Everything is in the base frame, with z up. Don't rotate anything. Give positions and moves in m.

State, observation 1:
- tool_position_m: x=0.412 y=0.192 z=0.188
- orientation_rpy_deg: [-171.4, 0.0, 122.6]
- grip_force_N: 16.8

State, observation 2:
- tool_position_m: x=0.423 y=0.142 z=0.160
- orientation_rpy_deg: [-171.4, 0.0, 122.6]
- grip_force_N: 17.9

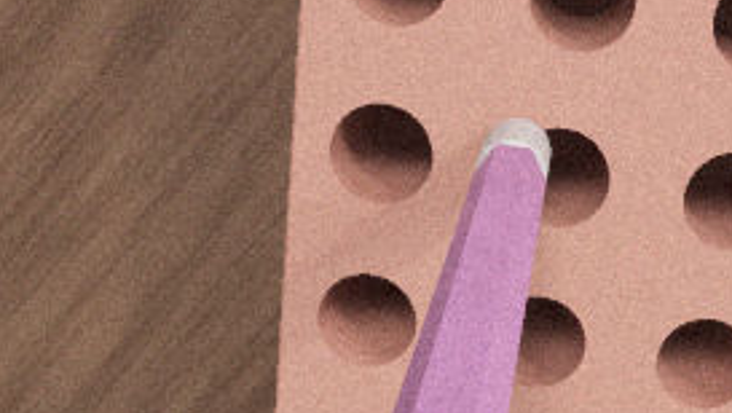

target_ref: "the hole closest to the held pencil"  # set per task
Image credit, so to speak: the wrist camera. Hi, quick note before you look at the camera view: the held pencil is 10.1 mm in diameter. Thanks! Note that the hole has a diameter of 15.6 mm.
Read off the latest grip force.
17.9 N
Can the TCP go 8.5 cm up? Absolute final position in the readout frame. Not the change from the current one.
x=0.423 y=0.142 z=0.245
